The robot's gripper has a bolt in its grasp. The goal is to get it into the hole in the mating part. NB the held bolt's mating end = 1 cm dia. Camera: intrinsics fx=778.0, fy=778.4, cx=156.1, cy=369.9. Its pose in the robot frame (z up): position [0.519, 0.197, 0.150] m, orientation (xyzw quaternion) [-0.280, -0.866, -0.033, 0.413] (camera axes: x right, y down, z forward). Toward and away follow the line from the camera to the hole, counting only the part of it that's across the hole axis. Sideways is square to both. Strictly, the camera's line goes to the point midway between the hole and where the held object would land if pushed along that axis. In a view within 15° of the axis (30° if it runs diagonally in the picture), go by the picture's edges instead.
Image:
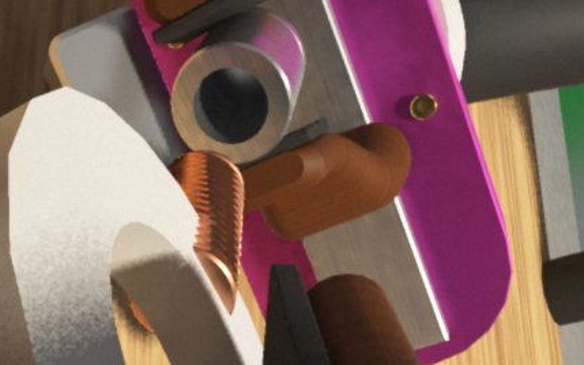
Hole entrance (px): [230, 107]
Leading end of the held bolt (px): [202, 190]
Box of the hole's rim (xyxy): [193, 67, 268, 144]
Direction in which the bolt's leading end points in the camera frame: [0.12, -0.56, 0.82]
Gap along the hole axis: 29.7 mm
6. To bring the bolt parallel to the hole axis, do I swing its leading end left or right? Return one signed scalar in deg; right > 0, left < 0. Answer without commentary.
5
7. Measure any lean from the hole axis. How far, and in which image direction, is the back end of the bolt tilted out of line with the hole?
5° to the right
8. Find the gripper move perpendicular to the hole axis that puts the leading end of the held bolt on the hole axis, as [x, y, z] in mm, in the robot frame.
[0.4, -0.8, -1.3]
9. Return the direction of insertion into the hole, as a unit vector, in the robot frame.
[-0.96, -0.16, -0.24]
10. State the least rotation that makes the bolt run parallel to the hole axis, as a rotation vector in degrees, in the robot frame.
[-1, 7, -1]
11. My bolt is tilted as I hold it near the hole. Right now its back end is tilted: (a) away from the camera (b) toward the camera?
b
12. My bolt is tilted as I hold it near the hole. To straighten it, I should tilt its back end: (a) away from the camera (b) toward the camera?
a
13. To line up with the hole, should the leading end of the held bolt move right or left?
Left
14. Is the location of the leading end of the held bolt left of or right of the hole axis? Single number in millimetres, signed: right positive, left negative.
1.4
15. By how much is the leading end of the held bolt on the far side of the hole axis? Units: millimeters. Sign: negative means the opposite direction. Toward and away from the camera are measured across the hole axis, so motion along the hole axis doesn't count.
-0.6
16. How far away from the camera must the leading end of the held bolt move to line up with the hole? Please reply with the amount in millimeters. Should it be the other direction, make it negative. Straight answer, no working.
0.6
